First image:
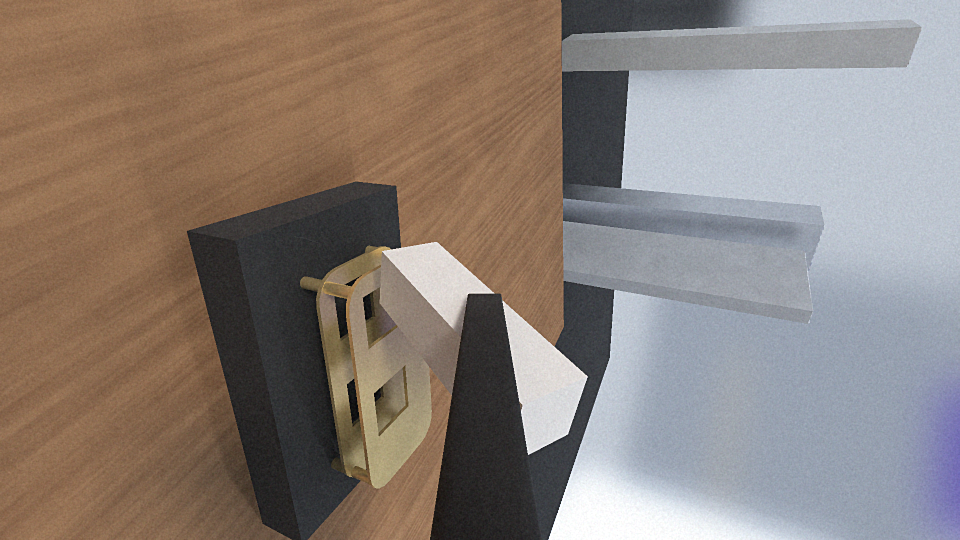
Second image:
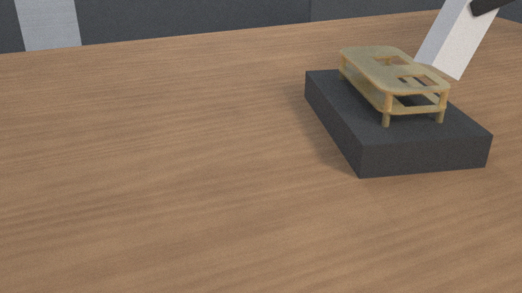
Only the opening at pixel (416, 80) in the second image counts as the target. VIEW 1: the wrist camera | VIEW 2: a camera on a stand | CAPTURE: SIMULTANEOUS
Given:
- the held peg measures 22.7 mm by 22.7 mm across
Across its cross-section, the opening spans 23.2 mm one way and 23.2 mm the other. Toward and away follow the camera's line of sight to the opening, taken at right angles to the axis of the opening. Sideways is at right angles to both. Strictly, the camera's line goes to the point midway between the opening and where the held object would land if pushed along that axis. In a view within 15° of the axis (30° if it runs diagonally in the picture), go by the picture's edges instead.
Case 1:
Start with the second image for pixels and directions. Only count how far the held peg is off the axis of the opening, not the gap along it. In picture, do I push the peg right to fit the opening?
No

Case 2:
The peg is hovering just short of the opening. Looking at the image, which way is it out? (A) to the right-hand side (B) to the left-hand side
A

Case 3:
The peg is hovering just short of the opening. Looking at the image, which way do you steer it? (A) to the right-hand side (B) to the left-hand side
B

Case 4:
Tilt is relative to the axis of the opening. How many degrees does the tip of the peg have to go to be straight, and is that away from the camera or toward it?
25.4°, away from the camera

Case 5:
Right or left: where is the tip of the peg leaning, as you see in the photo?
left

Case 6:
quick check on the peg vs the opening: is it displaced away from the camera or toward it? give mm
toward the camera, 17.5 mm

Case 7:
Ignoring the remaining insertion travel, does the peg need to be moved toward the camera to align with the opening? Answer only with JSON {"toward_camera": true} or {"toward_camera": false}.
{"toward_camera": false}

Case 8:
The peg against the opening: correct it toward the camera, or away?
away
